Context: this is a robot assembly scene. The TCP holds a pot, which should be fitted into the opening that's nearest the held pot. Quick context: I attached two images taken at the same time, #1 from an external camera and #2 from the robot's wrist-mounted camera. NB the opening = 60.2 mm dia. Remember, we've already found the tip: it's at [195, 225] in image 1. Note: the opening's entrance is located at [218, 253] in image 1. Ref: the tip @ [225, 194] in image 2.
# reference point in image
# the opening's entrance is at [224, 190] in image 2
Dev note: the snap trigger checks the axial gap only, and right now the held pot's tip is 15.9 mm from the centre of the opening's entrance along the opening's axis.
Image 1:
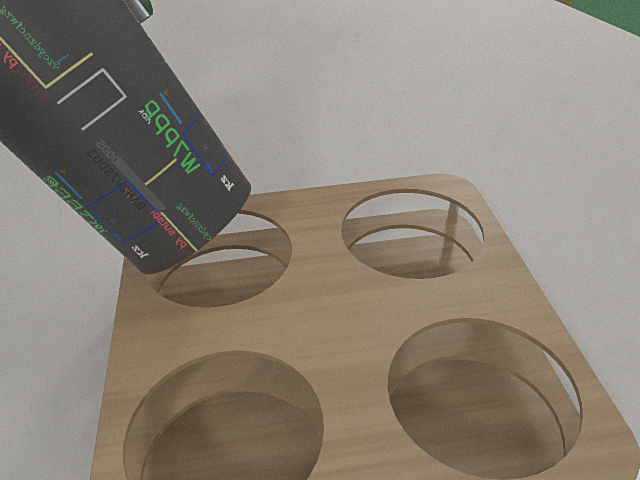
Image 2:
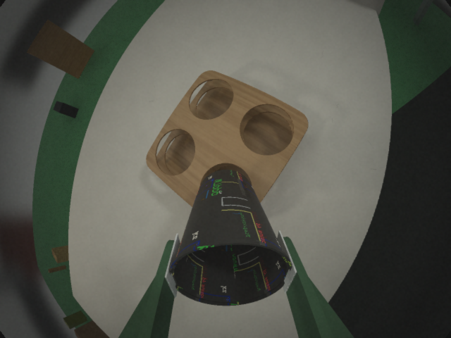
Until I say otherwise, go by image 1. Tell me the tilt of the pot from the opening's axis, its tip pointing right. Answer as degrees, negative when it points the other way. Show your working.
Tip at [195, 225]
50 mm back along its center line: [105, 120]
If it were straight, that would be at [169, 108]
The difference has a component of 69.3 px left
At about 3.01 px/mm, that's 69.3 / 3.01 = 23.0 mm
Its tail end leans asin(23.0 / 50) = 27° that way, so its tip points right
Answer: 27
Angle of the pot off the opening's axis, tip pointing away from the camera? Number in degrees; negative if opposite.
-19
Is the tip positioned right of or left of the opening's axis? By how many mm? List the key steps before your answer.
Tip at [195, 225], opening at [218, 253]
Gap along the axis ≈ 15.9 mm
Pushed straight in, it lands at [201, 255]
Its miss has a component of 17.0 px left
Scale that way ≈ 2.49 px/mm
Offset = 17.0 / 2.49 = 6.8 mm
Answer: Left, 6.8 mm
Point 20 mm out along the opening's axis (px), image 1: [211, 214]
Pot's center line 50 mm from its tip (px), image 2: [227, 228]
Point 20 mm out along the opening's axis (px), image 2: [219, 190]
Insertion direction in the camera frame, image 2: [0.27, 0.10, 0.96]
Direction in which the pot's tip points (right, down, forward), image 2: [-0.03, -0.37, 0.93]
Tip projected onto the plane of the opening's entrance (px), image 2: [229, 194]
